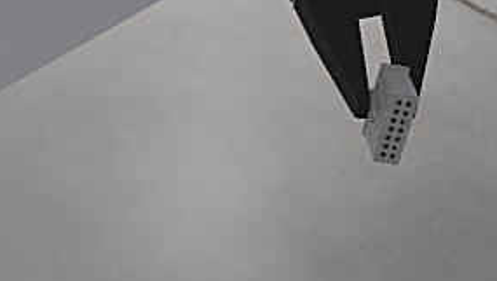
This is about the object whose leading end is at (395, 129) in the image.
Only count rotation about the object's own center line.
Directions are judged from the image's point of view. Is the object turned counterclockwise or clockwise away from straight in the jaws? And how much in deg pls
10° clockwise
